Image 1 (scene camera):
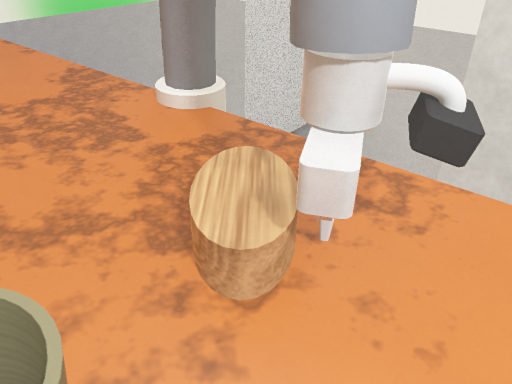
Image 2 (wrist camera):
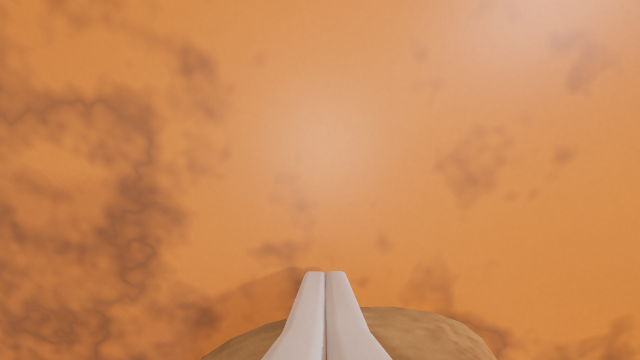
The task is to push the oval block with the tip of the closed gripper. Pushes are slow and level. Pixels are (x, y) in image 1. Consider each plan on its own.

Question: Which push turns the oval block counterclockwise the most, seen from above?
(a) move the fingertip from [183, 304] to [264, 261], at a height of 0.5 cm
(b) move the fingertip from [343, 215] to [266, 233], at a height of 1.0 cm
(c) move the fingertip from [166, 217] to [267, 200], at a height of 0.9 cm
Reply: (a)

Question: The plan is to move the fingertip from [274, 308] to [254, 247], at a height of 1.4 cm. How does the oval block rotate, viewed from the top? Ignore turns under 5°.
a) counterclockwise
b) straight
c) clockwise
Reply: b

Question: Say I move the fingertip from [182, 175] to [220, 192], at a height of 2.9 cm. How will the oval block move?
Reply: It slides along with almost no turn.
